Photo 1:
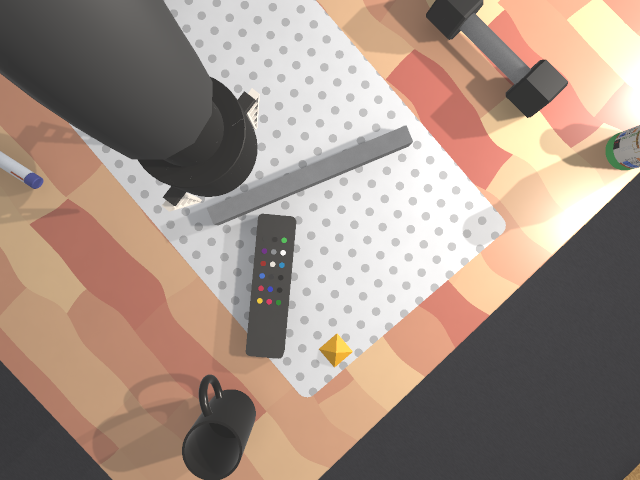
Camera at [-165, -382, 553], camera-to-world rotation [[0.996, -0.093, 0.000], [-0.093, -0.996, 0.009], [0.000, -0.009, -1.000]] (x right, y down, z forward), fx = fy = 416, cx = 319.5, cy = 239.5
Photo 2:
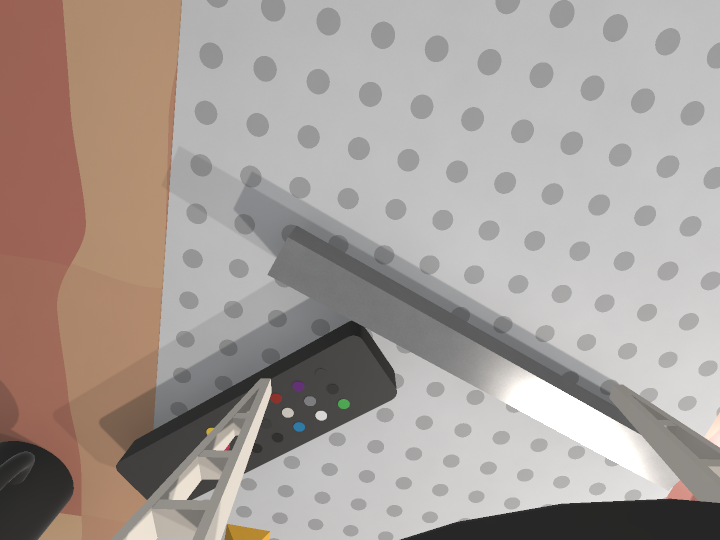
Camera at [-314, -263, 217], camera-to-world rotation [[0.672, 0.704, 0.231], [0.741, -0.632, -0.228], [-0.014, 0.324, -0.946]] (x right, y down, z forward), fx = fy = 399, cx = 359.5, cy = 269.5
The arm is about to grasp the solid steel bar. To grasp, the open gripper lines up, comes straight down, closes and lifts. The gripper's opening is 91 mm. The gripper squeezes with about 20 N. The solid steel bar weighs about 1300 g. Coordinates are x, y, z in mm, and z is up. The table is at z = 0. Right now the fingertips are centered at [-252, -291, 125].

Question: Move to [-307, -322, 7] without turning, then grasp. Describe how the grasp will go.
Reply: The fingers miss it, and close on air.

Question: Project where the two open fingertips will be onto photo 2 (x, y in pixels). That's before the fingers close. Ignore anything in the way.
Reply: [207, 220] and [376, 222]

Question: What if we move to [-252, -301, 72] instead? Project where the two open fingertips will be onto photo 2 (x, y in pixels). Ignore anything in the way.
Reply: [283, 320] and [511, 323]

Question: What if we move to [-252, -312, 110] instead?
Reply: [238, 392] and [525, 397]
